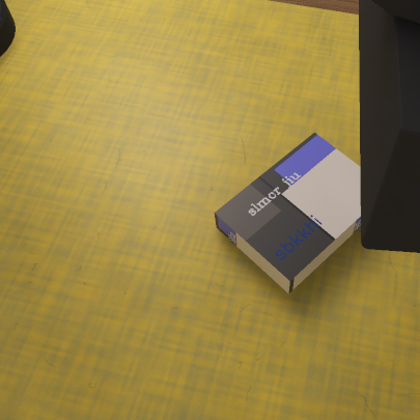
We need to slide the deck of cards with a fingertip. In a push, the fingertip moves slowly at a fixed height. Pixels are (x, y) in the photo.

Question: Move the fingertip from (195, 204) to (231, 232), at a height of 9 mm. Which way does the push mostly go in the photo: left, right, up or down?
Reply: right

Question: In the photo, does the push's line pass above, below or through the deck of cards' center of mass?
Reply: Below it

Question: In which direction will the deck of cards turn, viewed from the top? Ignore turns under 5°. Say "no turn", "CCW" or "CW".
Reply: CCW
